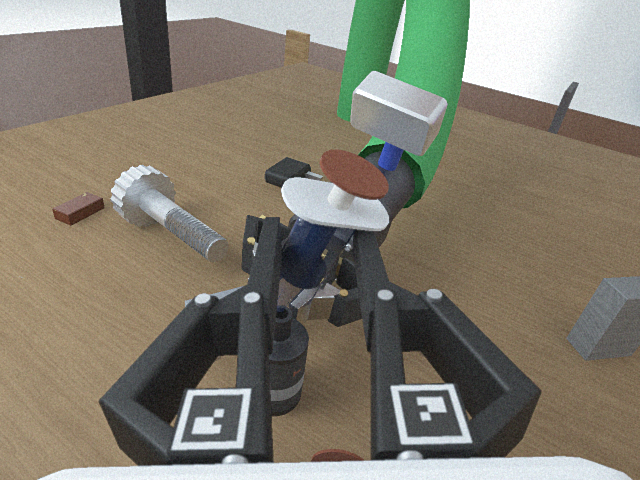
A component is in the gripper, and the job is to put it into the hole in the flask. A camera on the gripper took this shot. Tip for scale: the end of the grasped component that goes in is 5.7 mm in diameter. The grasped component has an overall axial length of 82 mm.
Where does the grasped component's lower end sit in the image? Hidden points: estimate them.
[279, 308]
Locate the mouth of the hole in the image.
[280, 313]
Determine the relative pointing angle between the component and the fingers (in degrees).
83°
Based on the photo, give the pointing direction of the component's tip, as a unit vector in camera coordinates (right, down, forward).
[-0.40, 0.70, 0.59]
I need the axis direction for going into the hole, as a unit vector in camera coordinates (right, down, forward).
[-0.11, 0.82, 0.57]
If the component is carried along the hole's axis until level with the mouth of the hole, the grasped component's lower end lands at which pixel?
[278, 314]
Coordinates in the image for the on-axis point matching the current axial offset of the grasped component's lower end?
[281, 306]
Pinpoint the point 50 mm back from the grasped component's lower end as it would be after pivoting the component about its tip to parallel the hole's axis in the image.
[286, 220]
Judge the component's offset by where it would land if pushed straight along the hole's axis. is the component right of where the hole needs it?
no
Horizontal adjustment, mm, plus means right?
1.1 mm
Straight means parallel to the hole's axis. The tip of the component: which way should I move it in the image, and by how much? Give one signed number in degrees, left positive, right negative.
-17°
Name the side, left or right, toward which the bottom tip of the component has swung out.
left
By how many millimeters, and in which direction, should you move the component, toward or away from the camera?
1.3 mm away from the camera
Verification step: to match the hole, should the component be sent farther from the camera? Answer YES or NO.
YES
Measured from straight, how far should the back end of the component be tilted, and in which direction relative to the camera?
6°, away from the camera
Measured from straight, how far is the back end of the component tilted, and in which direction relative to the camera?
6°, toward the camera
